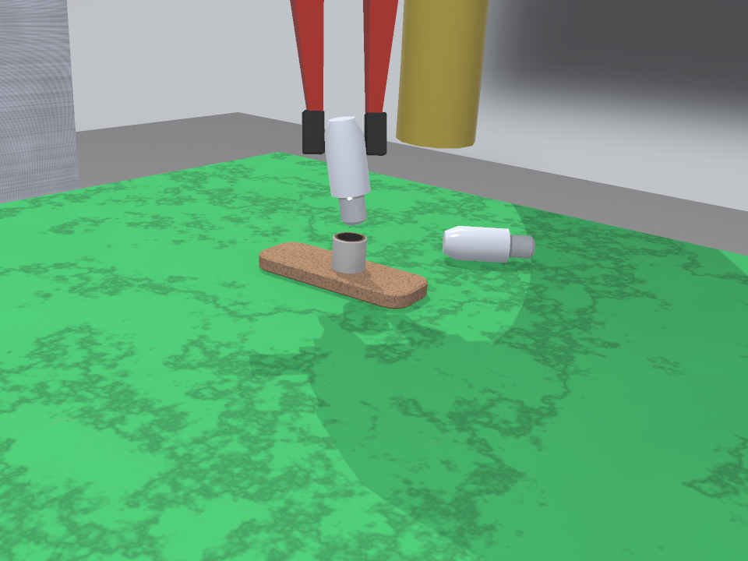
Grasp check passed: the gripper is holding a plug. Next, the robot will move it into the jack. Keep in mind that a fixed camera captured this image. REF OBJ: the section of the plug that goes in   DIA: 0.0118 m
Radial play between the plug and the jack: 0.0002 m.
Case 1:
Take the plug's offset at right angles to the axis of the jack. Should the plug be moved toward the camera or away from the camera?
away from the camera

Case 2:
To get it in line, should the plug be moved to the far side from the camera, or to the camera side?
To the far side from the camera, 3.5 mm.

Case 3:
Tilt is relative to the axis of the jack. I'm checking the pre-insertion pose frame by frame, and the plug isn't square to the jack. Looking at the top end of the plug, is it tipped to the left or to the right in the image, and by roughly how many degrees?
To the left, about 10°

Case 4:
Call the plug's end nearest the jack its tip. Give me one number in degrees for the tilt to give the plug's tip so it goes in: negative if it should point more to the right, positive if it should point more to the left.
+10°

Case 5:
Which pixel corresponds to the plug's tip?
(354, 222)

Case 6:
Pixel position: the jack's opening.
(350, 237)

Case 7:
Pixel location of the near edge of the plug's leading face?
(354, 224)

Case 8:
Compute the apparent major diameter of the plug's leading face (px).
18

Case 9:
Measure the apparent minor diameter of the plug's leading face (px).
5

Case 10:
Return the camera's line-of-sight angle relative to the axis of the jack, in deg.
73

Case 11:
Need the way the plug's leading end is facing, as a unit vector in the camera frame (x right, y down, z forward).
[0.11, 0.93, 0.34]

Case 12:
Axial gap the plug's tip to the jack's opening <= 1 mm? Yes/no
No

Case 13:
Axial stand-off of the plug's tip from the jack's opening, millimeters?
8.2 mm

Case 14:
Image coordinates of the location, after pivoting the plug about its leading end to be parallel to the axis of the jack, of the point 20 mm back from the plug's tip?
(357, 179)

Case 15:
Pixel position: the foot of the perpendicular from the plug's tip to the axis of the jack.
(351, 220)

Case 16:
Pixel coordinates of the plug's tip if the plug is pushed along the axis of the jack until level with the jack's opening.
(353, 239)
